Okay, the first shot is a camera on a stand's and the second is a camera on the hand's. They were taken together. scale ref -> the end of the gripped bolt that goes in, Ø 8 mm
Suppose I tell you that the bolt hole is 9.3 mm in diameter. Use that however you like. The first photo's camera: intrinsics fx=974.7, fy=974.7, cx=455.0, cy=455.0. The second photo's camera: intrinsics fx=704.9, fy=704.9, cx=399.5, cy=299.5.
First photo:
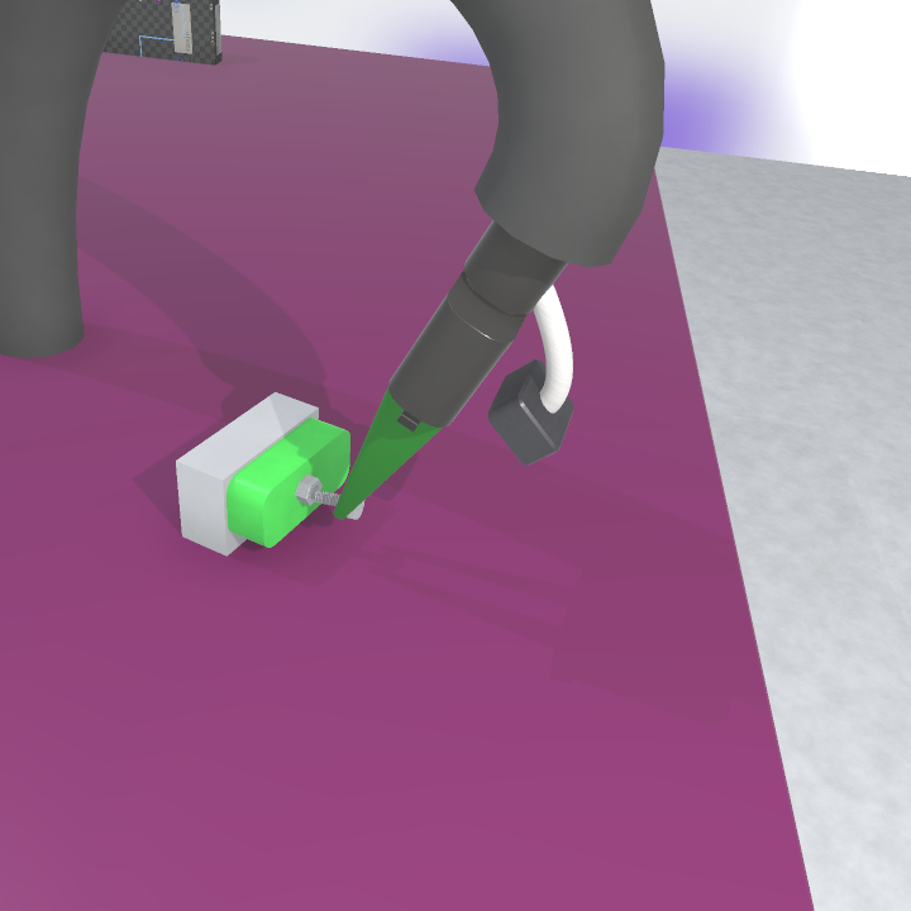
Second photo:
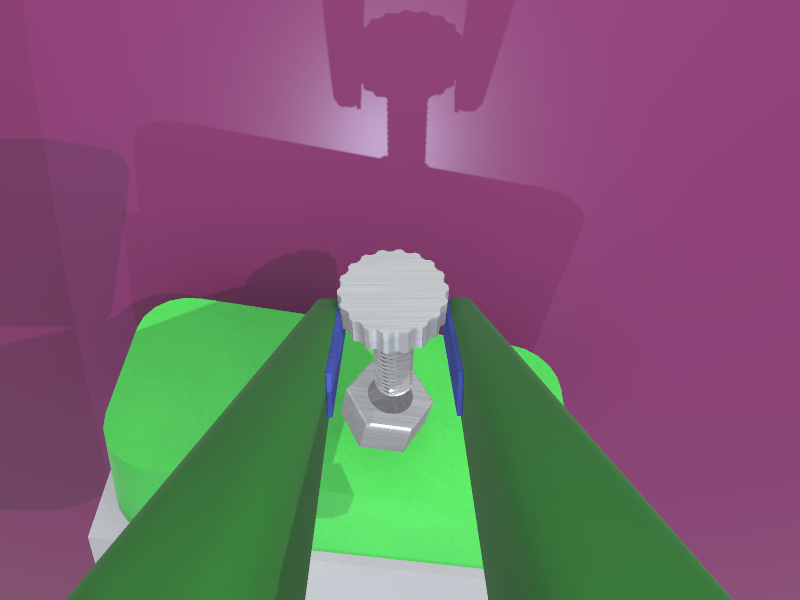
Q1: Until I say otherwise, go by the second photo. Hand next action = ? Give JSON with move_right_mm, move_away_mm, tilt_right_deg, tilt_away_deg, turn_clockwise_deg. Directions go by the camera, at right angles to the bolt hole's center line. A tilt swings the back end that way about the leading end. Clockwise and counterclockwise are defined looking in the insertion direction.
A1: {"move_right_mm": 0.2, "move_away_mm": -2.1, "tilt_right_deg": 10, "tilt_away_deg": 6, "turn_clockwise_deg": 0}
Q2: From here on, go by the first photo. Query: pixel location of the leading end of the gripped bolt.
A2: (316, 496)
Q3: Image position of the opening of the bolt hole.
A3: (314, 492)
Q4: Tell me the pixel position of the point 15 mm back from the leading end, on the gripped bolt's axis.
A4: (339, 500)
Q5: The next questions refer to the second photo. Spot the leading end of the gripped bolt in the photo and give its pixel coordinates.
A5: (393, 380)
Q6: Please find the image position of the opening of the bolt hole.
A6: (390, 394)
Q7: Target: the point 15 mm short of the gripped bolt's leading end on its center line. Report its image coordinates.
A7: (393, 336)
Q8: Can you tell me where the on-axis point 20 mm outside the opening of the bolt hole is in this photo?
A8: (411, 331)
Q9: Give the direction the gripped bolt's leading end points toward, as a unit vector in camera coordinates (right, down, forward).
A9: [0.00, 0.64, 0.77]
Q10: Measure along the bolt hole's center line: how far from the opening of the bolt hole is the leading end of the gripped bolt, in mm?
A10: 2 mm
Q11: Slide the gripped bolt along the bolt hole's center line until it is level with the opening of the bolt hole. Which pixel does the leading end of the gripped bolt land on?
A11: (392, 386)
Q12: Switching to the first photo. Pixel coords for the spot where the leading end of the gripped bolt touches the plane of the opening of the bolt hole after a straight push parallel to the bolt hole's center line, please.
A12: (314, 495)
